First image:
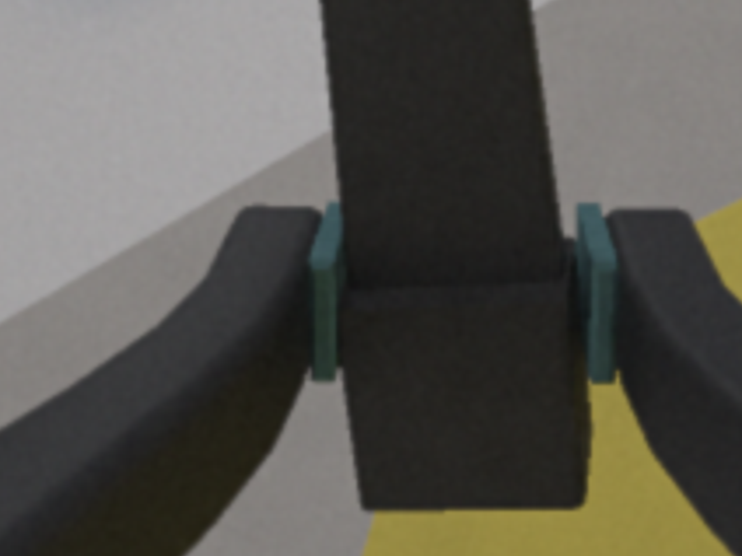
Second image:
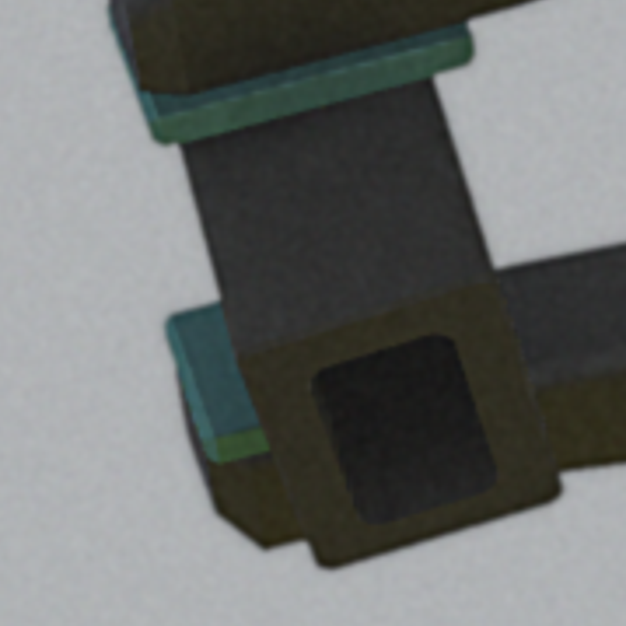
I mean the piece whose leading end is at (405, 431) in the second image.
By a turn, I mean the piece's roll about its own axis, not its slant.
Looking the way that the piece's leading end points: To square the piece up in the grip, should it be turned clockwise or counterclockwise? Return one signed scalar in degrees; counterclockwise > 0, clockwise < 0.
8

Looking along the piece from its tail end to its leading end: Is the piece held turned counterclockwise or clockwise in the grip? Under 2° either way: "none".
Clockwise

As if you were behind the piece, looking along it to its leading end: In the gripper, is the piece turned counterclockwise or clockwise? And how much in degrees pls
Clockwise, 8°
